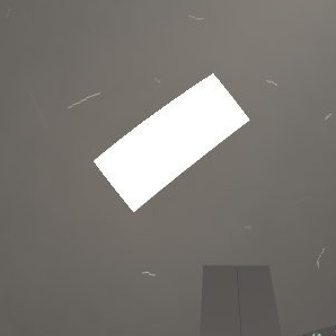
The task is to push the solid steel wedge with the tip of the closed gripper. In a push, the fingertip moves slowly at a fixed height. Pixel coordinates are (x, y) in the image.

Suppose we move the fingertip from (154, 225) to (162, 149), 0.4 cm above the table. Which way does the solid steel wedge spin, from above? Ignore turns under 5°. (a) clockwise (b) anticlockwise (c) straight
a
